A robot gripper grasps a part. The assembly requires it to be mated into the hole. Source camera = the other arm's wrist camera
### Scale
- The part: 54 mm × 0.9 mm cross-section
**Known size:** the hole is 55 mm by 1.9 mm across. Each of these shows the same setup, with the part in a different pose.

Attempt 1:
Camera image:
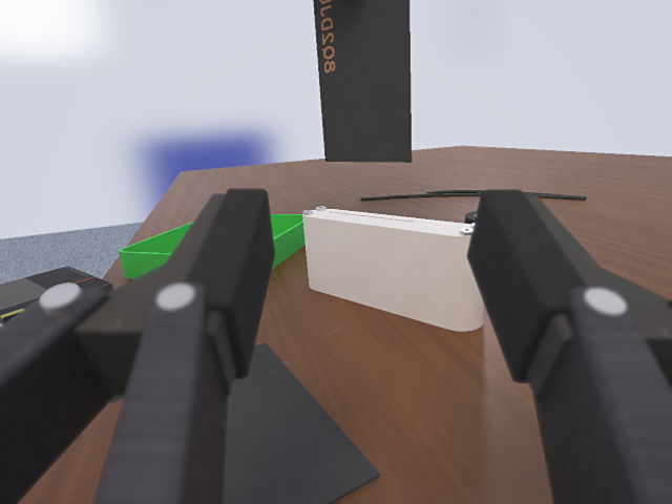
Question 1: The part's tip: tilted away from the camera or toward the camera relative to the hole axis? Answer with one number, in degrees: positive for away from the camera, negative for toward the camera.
0
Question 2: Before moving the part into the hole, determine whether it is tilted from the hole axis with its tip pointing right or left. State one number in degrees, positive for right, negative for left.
0
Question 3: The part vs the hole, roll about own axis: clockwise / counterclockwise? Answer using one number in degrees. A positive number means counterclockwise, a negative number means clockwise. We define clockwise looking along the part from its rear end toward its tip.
0
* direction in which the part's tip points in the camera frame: [0.07, 0.95, 0.30]

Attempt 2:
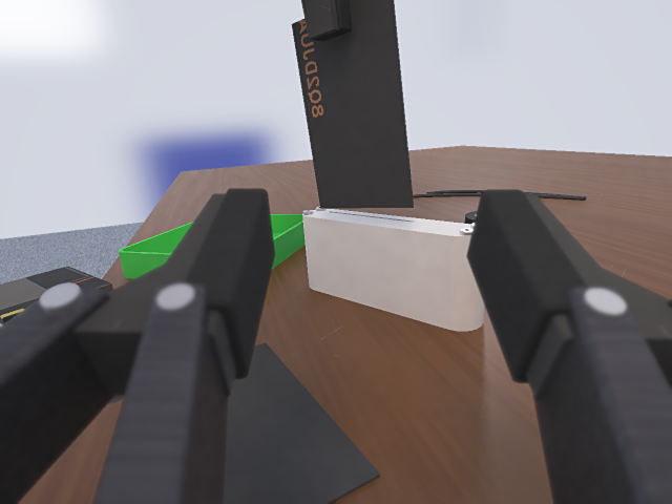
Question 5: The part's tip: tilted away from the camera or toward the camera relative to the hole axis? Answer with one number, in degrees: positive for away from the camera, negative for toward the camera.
-2
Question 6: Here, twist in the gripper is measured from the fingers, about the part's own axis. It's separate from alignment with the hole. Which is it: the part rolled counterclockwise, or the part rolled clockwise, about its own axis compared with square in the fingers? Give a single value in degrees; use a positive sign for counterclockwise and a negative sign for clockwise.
0
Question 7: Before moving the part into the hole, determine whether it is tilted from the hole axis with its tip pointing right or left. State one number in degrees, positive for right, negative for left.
+5
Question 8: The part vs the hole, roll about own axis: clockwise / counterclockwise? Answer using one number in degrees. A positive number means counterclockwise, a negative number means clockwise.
+2
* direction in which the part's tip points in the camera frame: [0.14, 0.95, 0.27]

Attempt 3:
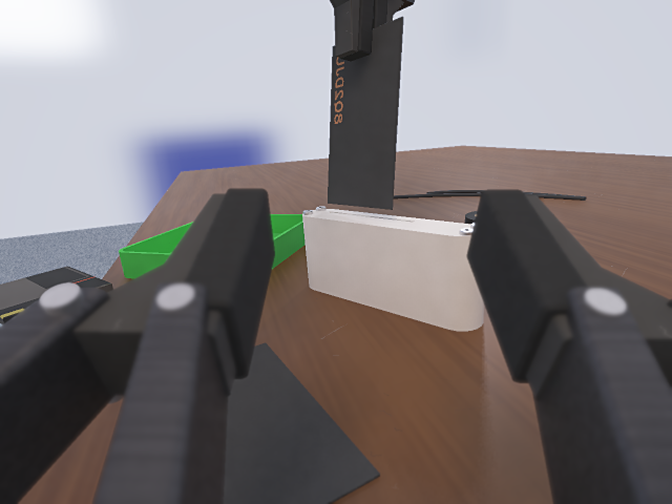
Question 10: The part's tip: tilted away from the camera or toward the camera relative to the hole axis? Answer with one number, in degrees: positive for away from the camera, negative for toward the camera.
-8
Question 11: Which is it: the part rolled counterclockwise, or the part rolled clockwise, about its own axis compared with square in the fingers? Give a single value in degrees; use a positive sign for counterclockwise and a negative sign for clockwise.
0
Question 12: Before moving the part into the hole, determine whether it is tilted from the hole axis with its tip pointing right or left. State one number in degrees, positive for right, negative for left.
-5
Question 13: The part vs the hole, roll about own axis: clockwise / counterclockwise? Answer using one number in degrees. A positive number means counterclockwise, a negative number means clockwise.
-13
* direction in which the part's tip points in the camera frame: [-0.04, 0.99, 0.16]

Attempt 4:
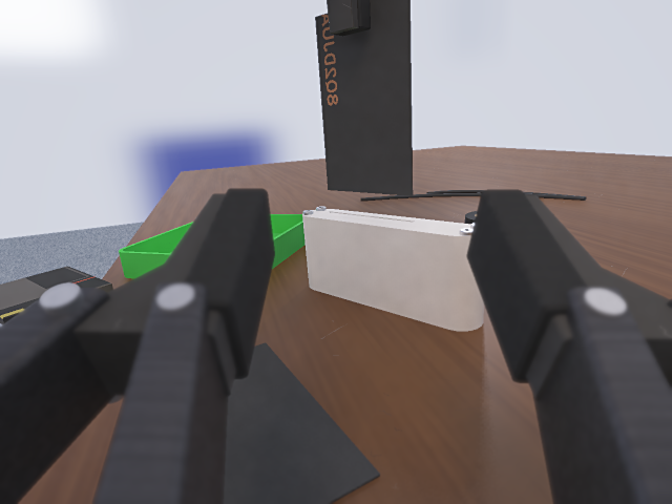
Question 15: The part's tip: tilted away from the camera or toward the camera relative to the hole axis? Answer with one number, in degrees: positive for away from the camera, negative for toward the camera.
0
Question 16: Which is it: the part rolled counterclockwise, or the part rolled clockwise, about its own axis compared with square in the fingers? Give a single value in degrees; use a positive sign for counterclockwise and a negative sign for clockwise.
0
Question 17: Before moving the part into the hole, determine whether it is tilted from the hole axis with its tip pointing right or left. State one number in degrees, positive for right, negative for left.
0
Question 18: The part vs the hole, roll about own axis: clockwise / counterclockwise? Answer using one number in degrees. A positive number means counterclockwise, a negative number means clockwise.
0
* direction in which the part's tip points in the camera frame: [0.07, 0.95, 0.30]

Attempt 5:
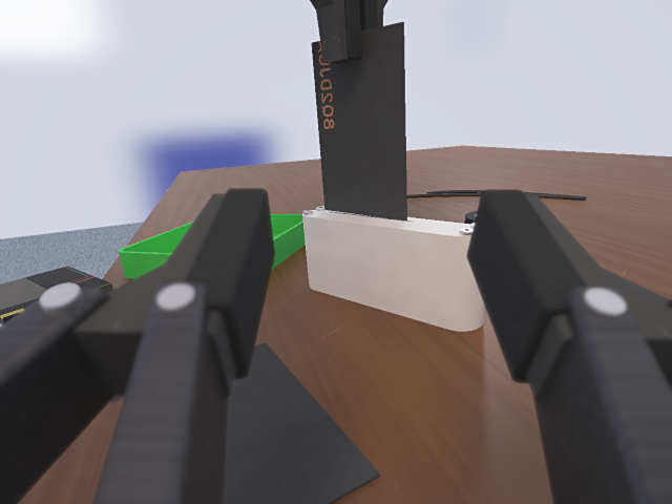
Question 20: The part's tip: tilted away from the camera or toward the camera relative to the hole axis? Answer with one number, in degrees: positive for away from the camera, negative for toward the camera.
+2
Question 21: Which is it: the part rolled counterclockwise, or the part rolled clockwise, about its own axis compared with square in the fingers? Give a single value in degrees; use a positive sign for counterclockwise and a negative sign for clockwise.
+10
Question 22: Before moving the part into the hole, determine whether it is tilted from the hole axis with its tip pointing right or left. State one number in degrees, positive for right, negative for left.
0
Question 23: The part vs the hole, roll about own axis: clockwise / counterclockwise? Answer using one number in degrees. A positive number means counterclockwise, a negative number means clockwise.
0
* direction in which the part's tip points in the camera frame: [0.07, 0.94, 0.32]

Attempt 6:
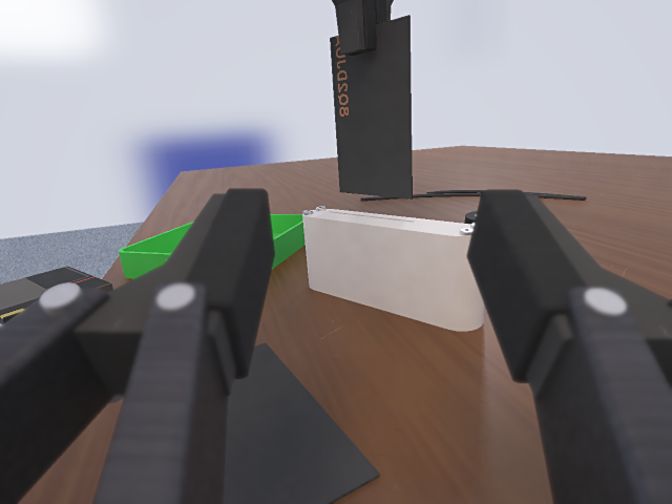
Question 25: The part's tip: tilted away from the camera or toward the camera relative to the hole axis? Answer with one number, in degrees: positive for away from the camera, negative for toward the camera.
0
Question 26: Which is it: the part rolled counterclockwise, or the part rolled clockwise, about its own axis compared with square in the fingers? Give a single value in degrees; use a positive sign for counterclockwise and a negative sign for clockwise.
0
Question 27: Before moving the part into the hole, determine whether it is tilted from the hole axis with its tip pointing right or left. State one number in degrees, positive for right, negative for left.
0
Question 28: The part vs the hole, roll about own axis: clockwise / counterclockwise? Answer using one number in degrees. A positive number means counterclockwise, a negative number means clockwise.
-5
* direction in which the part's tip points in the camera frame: [0.07, 0.95, 0.30]

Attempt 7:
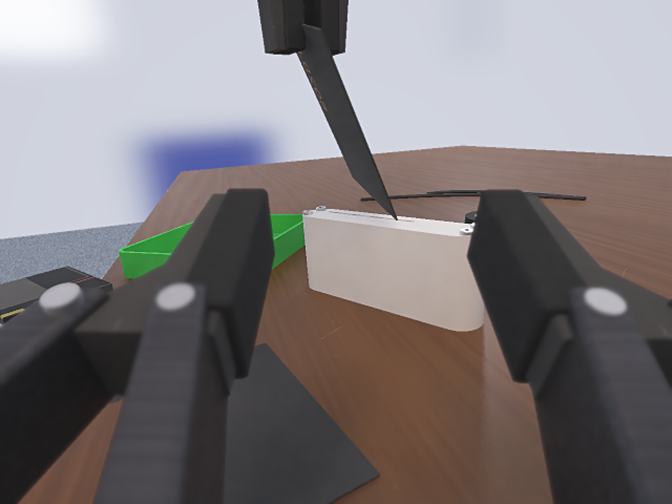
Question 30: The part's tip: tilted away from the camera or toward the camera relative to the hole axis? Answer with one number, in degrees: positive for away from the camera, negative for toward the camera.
+25
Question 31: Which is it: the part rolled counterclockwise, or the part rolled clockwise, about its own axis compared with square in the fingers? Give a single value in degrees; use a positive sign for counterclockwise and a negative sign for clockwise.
-9
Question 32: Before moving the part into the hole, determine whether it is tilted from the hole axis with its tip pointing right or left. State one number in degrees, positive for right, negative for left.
+18
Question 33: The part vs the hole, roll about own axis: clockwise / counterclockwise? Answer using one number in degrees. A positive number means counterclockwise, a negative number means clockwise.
-33
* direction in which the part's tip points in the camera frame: [0.39, 0.69, 0.61]

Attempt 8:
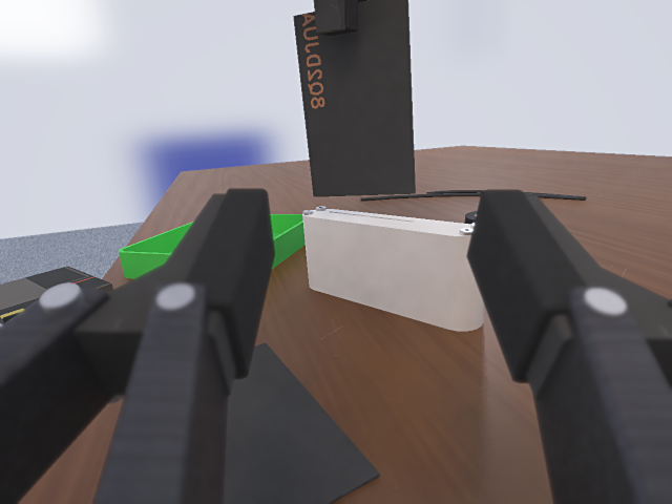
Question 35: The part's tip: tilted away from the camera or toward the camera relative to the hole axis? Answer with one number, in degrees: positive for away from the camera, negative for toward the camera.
0
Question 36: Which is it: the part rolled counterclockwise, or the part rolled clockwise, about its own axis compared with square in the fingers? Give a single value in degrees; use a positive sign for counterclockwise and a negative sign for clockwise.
+20
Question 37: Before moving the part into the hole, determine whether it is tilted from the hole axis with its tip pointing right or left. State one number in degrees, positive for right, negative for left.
+2
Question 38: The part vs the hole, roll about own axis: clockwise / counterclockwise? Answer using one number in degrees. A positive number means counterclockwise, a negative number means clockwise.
+22
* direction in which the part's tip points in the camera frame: [0.09, 0.95, 0.30]
